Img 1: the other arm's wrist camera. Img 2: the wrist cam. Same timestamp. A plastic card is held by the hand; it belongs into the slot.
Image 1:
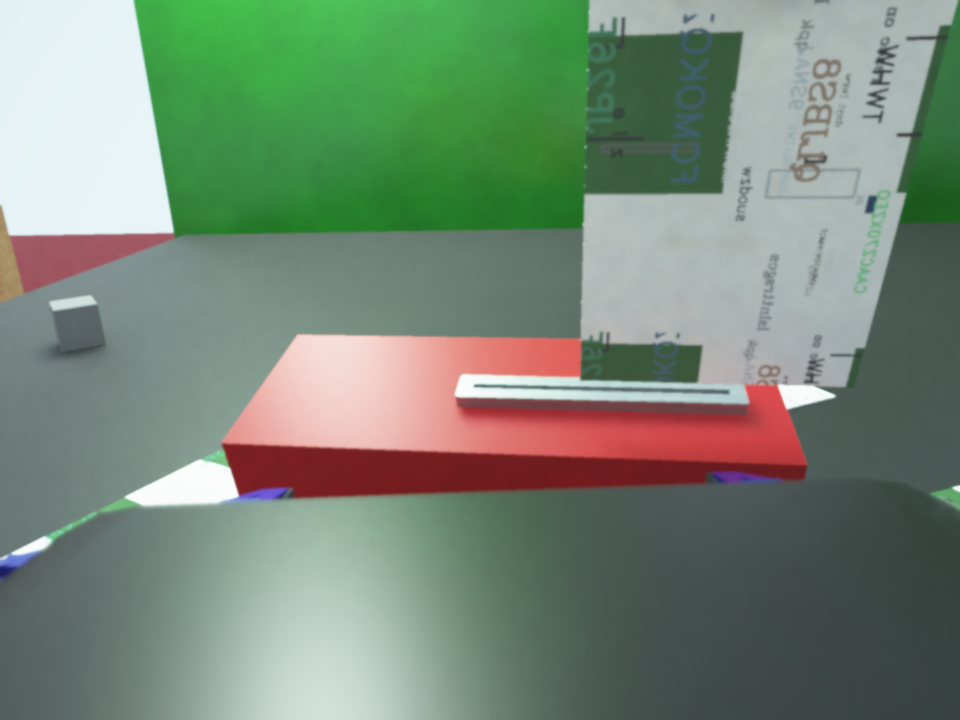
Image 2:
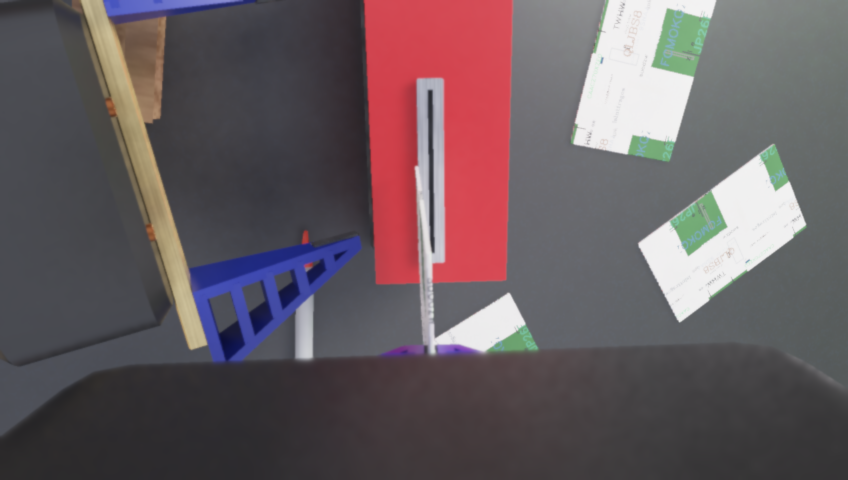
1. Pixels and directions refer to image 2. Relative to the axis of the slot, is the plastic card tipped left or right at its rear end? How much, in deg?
Left, 1 deg

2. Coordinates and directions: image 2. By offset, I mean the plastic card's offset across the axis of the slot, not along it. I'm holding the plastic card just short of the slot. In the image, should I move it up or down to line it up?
up

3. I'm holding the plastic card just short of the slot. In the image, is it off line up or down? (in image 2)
down

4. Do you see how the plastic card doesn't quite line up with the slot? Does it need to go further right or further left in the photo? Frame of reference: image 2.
It needs to go further right.

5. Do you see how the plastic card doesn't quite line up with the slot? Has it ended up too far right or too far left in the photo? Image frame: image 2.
It's ended up too far left.

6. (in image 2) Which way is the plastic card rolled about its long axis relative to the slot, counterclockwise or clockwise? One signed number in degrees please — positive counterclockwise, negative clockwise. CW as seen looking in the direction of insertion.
+1

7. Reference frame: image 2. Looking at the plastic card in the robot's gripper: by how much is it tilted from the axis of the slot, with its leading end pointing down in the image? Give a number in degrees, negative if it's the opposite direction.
-1
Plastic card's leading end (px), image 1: (713, 383)
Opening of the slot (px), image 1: (598, 388)
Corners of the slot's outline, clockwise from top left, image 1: (476, 383), (726, 389), (727, 394), (474, 388)
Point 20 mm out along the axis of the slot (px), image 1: (600, 306)
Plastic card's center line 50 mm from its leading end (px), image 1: (749, 135)
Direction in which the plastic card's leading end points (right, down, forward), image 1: [0.05, 0.85, 0.53]
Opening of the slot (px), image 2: (431, 174)
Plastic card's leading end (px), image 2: (419, 246)
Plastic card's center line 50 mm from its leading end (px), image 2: (425, 306)
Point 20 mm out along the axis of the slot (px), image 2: (435, 187)
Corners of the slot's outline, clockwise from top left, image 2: (427, 91), (433, 91), (434, 252), (429, 252)
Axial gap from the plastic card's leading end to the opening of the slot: 0.0050 m
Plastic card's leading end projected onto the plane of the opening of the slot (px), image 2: (419, 241)
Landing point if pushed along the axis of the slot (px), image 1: (711, 403)
